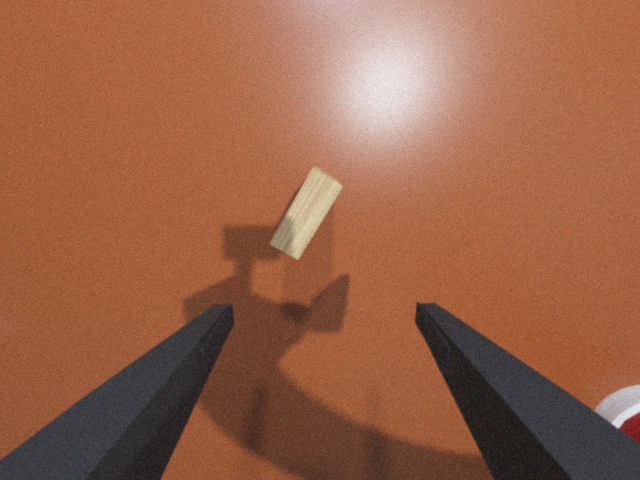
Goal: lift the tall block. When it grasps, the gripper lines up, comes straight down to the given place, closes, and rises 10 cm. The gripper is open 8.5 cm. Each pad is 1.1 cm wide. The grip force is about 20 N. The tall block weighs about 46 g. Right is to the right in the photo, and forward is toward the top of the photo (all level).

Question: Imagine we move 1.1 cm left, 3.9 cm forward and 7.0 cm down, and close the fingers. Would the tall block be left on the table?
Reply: No.

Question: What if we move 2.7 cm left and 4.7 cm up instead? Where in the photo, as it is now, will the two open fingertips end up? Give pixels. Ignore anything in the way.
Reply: [94, 396] and [376, 395]

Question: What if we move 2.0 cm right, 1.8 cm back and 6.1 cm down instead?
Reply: [291, 290] and [413, 289]

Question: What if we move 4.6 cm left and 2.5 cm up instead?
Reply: [92, 347] and [314, 346]

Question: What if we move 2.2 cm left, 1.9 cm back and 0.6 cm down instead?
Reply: [196, 339] and [363, 338]
